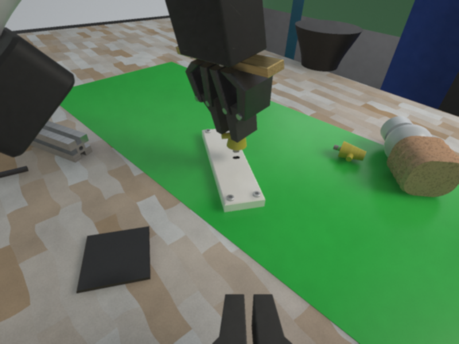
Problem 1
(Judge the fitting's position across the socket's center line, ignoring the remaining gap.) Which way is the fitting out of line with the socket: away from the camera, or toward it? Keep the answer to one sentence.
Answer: It is out of line toward the camera.
